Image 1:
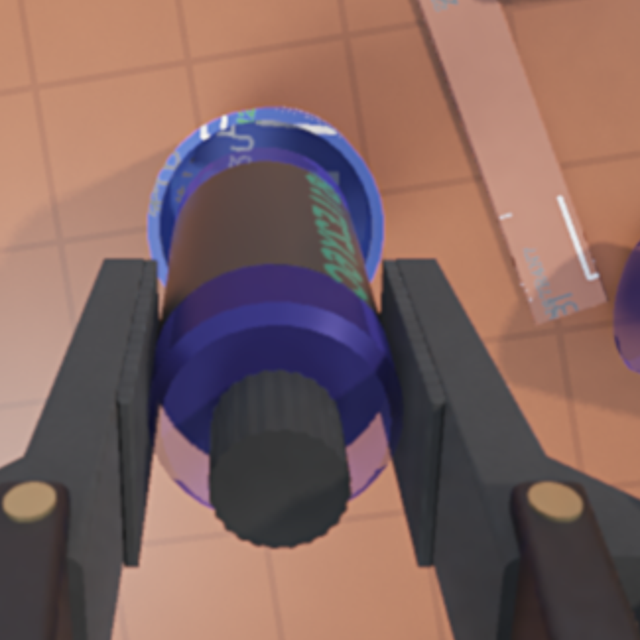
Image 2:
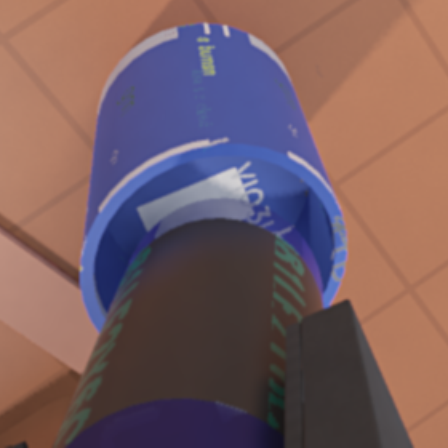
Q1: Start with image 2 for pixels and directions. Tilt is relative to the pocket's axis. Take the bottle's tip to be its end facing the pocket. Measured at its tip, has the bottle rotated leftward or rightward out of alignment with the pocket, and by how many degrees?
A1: Rightward, 9°
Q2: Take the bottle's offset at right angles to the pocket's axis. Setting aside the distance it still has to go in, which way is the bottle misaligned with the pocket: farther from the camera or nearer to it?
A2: Farther
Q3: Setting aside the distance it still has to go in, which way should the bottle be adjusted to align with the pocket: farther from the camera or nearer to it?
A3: Nearer
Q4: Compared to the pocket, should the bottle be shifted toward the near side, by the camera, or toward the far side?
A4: Toward the near side, 1.0 mm.
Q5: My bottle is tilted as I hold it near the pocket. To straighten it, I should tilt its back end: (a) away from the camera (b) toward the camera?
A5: a
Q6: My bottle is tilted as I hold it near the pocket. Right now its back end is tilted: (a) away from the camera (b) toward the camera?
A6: b
